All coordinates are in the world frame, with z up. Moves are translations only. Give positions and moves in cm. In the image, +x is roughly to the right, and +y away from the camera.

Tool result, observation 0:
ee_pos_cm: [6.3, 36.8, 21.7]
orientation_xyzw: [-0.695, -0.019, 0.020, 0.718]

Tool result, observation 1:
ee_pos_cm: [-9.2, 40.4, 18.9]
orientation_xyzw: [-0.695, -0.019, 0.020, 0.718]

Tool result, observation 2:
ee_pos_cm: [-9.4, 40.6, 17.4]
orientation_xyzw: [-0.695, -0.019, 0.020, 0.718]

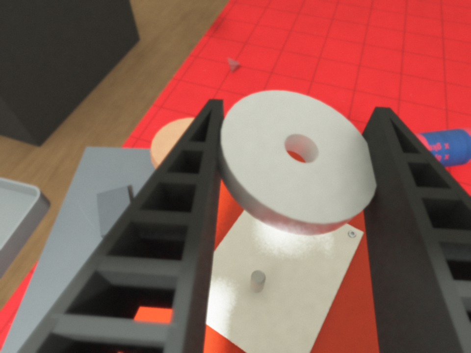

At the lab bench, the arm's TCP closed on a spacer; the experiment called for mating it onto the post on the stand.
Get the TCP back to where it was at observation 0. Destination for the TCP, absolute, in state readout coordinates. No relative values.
[6.3, 36.8, 21.7]

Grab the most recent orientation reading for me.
[-0.695, -0.019, 0.020, 0.718]

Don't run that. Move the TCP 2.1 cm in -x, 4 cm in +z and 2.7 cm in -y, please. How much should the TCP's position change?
[-2.1, -2.7, 4.0]
